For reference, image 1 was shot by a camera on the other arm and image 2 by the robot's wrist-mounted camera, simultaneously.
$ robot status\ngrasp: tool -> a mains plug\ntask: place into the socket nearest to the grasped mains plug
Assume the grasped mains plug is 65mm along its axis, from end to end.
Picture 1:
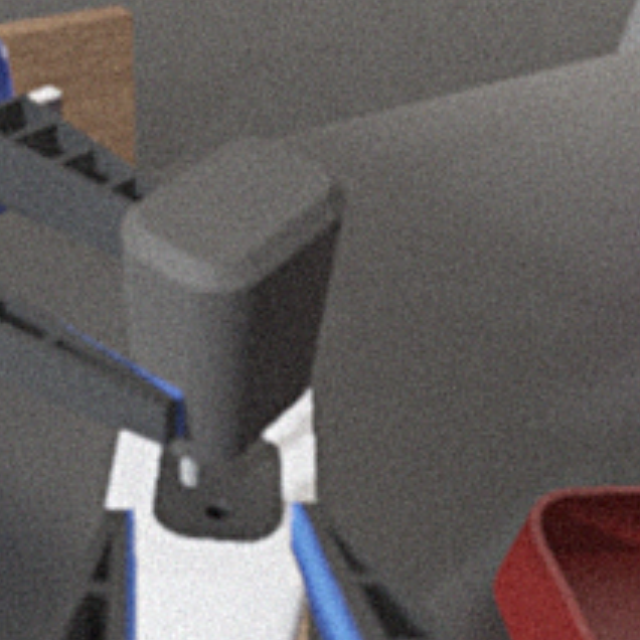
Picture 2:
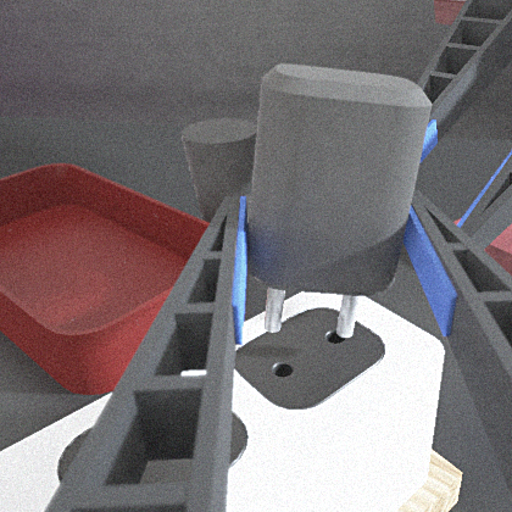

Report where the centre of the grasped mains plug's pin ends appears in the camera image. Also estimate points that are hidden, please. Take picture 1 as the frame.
(220, 454)
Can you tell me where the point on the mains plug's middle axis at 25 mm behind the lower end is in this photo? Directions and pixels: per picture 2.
(321, 245)
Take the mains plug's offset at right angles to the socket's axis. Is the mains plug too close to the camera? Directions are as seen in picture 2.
Yes.
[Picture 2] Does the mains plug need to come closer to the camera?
No.
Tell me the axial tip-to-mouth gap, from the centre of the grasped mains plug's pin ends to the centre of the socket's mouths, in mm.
8
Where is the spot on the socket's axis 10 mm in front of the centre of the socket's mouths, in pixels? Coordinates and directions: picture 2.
(309, 322)
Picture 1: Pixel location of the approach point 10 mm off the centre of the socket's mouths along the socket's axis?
(222, 450)
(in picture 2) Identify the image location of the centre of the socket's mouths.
(309, 352)
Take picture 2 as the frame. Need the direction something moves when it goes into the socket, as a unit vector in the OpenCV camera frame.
[0.03, 0.88, 0.47]
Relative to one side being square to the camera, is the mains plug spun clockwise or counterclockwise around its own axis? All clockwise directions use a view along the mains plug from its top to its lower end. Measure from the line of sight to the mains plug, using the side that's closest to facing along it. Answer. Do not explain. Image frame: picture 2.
Counterclockwise
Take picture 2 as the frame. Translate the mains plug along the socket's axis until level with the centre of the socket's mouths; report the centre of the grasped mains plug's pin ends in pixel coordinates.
(308, 354)
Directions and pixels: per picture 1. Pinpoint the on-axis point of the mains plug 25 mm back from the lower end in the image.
(224, 378)
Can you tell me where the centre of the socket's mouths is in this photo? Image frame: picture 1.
(219, 481)
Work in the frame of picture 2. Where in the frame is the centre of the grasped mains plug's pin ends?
(308, 331)
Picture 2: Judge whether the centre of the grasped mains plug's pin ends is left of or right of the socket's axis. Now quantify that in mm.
0 mm
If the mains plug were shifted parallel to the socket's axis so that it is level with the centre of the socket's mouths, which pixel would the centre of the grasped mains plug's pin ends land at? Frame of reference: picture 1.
(217, 478)
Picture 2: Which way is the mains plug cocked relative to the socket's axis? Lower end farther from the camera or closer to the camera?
Closer
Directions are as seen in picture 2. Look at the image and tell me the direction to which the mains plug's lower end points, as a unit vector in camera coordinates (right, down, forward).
[-0.11, 0.92, 0.39]
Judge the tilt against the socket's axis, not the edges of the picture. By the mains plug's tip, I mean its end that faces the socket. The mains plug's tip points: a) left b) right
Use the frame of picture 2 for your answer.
a
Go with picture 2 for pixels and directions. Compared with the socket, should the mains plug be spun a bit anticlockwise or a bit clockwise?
anticlockwise
